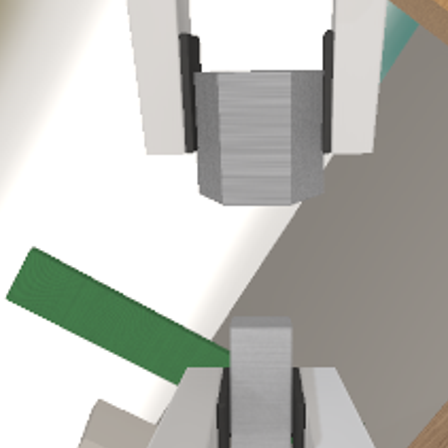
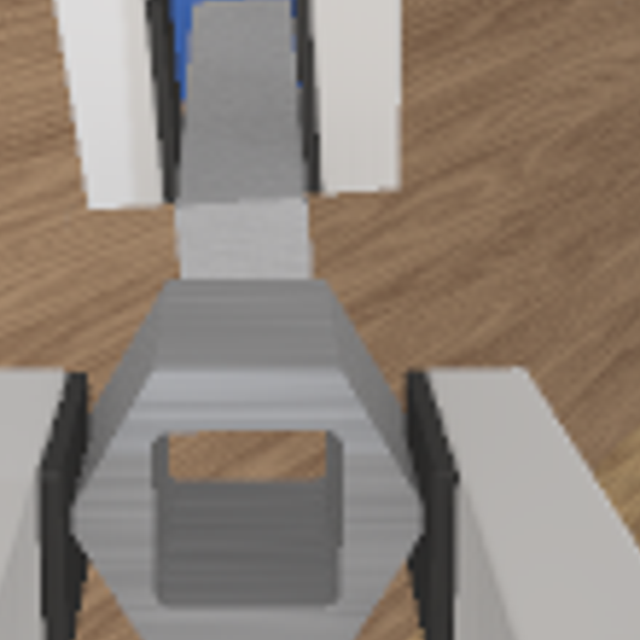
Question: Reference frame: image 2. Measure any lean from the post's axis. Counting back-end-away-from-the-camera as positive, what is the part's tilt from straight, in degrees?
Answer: -11 degrees
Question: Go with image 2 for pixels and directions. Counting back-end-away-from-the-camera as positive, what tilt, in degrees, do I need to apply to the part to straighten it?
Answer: 11 degrees
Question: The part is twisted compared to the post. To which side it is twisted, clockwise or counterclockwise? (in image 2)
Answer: Clockwise
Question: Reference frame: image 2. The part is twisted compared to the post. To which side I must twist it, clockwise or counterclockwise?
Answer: Counterclockwise
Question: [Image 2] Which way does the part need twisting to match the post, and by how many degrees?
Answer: Counterclockwise, 4°
